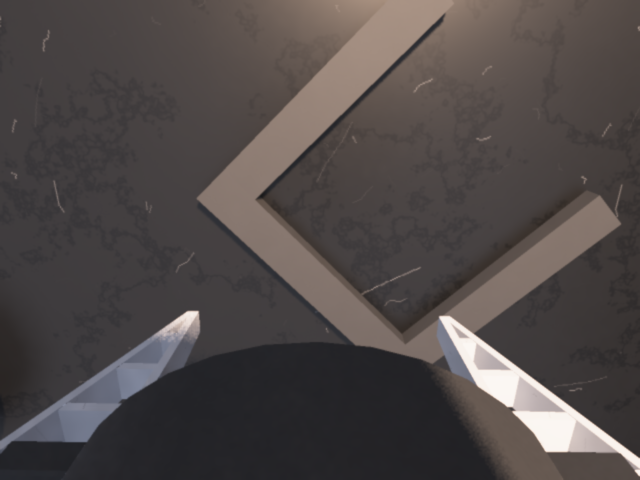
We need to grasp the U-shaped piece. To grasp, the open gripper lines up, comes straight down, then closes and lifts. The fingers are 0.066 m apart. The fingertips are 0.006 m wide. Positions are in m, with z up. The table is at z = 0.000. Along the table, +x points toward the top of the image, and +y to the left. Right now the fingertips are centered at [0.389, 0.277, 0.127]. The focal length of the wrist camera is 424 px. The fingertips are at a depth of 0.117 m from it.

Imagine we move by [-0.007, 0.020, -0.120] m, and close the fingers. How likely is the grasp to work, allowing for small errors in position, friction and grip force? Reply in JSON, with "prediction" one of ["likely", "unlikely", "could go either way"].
{"prediction": "could go either way"}
